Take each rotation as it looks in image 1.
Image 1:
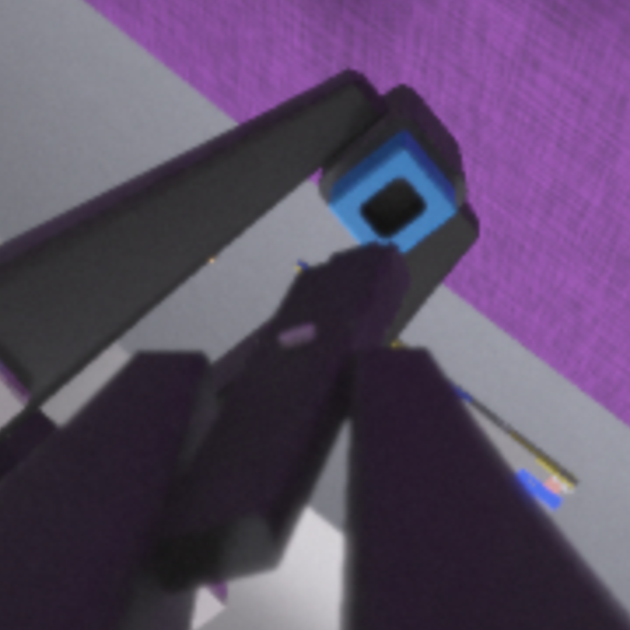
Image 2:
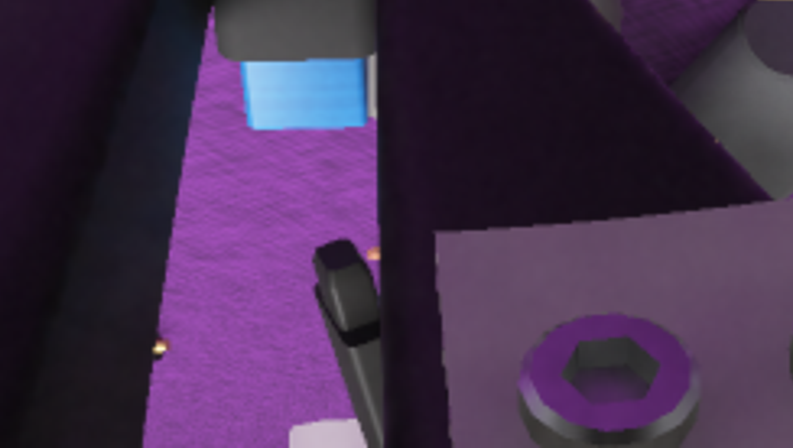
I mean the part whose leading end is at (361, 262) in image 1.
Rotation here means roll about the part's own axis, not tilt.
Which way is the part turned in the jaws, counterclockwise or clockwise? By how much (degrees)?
18° counterclockwise
